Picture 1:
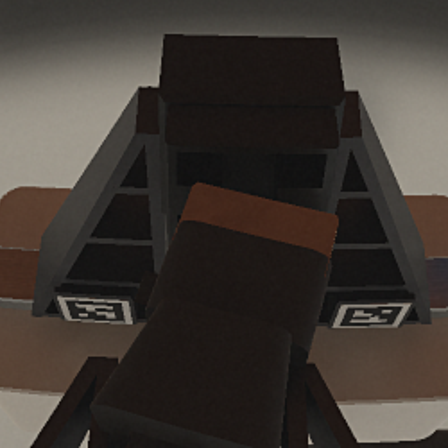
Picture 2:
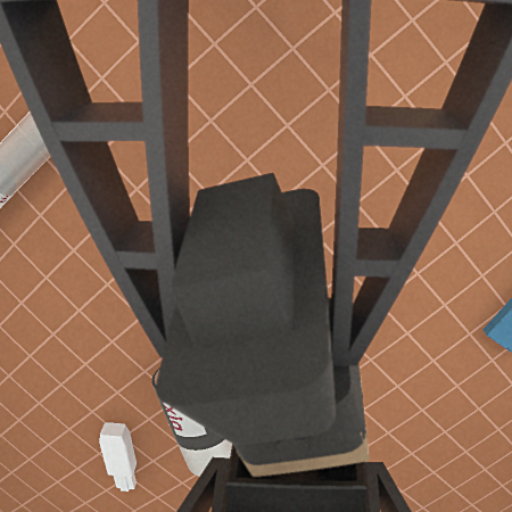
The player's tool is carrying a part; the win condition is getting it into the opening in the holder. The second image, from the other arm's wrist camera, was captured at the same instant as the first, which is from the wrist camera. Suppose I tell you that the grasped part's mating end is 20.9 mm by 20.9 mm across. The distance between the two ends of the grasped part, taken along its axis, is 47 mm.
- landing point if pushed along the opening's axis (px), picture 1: [263, 206]

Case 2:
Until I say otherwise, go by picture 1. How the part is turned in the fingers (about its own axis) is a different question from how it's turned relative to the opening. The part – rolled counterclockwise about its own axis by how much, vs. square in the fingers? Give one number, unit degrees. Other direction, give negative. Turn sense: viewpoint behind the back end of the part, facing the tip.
2
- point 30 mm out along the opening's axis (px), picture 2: [301, 308]
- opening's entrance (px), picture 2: [297, 439]
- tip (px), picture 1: [264, 230]
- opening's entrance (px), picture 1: [248, 202]
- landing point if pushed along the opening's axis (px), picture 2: [309, 443]

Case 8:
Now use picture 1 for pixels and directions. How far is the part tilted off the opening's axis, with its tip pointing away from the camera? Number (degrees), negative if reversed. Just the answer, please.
-11

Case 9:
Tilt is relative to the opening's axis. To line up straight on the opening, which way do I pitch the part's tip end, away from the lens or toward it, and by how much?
Away from the lens, 11°
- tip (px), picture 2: [310, 425]
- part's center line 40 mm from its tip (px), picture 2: [243, 263]

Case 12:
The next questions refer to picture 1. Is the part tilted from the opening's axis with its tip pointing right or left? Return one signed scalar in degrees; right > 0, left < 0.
16
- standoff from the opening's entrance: 4.8 mm
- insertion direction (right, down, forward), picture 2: [-0.02, 0.95, 0.31]

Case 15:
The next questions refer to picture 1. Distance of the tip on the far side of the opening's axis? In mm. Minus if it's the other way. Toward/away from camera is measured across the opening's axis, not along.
1.0
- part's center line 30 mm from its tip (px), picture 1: [204, 418]
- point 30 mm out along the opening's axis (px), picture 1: [250, 374]
